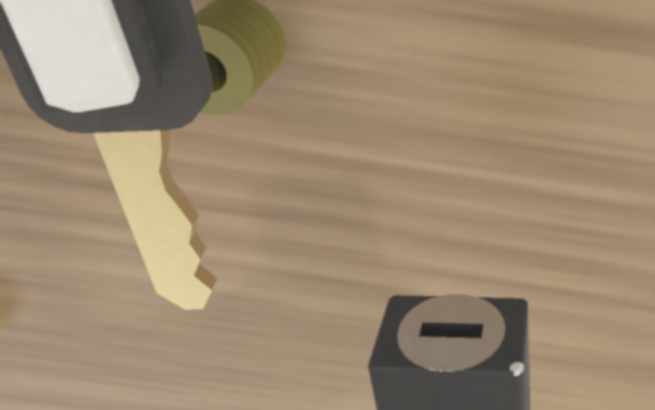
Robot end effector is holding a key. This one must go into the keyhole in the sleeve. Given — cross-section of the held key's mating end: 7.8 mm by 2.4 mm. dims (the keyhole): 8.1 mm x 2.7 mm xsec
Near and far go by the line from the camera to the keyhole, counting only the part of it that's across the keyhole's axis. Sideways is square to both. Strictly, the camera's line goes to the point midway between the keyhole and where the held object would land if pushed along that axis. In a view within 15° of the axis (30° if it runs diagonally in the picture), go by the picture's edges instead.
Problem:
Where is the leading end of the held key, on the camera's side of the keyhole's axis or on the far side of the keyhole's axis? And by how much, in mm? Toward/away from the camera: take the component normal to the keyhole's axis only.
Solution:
16 mm to the far side
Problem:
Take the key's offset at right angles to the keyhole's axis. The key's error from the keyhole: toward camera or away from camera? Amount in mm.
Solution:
Away from camera, 16 mm.
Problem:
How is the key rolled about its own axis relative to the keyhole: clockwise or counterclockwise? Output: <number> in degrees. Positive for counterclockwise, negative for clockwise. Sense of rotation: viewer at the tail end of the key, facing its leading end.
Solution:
5
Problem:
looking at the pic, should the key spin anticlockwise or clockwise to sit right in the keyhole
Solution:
clockwise
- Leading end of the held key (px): [197, 302]
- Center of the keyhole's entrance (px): [451, 330]
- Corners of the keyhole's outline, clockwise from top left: [422, 322], [483, 323], [481, 338], [418, 337]
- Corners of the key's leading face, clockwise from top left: [191, 296], [208, 296], [202, 308], [184, 309]
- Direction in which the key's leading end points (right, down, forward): [0.03, 0.84, 0.54]
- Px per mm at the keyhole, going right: 7.7
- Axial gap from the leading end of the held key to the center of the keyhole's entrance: 2 mm
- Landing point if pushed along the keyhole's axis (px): [201, 315]
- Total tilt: 0°
